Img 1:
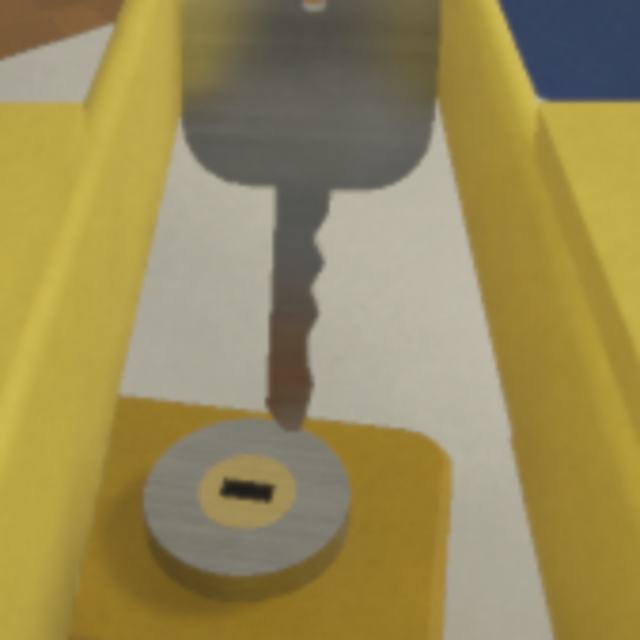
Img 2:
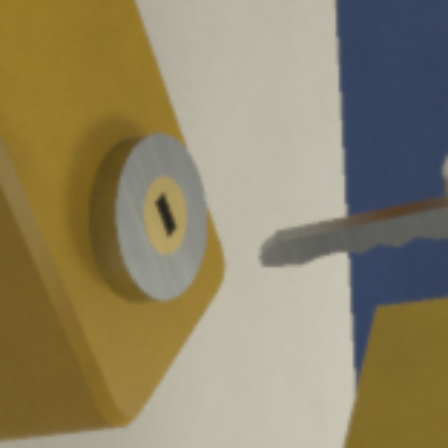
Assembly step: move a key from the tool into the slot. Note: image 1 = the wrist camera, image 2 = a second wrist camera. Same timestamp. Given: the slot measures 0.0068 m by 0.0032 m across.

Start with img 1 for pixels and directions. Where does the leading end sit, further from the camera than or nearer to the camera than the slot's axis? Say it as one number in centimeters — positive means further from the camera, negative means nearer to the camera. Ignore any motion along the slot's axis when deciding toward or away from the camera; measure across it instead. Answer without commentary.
-0.62
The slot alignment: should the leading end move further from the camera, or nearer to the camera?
further
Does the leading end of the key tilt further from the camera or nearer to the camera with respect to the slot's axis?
nearer
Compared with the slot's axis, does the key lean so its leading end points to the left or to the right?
left
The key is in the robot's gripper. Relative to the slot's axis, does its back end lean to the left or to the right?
right
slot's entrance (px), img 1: (247, 490)
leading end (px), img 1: (292, 425)
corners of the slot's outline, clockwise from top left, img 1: (224, 478), (275, 484), (270, 503), (218, 496)
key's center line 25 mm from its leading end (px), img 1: (302, 224)
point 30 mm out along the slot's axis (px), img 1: (242, 292)
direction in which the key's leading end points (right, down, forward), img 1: [-0.05, 0.98, 0.21]
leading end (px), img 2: (261, 256)
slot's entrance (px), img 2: (165, 215)
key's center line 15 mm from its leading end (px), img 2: (358, 235)
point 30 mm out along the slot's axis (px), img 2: (347, 190)
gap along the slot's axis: 1.57 cm
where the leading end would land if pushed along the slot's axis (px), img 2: (165, 268)
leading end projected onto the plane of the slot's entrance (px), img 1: (292, 527)
